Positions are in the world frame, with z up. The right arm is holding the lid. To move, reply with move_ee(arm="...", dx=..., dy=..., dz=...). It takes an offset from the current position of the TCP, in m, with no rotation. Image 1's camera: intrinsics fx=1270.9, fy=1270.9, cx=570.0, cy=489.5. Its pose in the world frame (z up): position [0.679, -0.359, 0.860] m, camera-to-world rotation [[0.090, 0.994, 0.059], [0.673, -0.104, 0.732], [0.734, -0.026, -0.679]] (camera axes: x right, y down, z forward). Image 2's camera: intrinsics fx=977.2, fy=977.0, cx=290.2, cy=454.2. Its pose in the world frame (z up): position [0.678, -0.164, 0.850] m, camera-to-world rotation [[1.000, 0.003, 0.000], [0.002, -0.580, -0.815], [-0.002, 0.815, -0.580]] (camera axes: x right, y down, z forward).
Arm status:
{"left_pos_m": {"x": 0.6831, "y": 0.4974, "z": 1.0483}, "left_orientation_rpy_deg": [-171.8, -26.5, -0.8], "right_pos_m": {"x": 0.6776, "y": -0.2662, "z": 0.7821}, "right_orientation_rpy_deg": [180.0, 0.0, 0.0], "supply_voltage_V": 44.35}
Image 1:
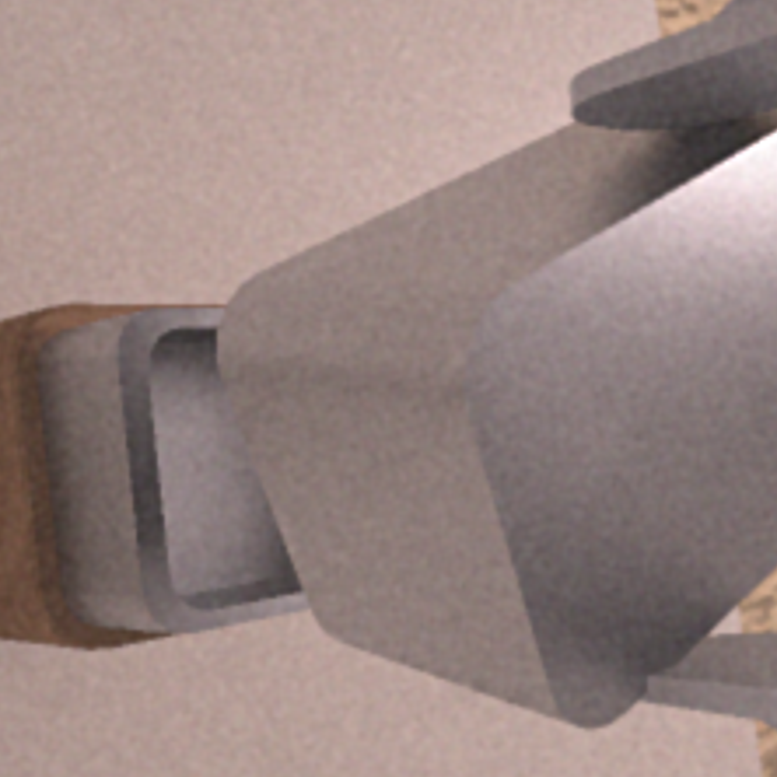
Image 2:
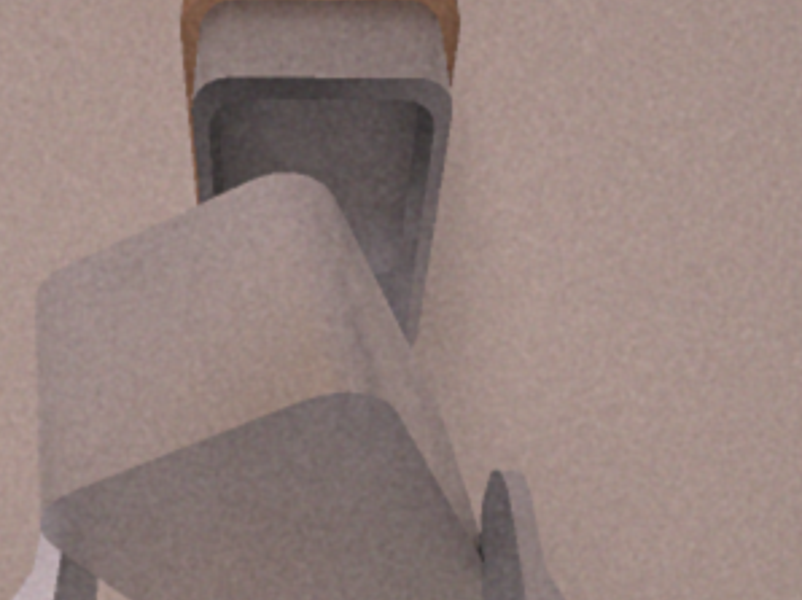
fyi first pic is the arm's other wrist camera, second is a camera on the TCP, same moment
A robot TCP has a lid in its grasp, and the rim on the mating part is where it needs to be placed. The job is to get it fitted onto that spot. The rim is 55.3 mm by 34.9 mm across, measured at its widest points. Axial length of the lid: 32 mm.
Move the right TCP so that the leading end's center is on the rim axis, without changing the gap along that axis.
move_ee(arm="right", dx=0.0082, dy=-0.0001, dz=0.0000)

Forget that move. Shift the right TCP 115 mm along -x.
move_ee(arm="right", dx=-0.1150, dy=0.0000, dz=0.0000)
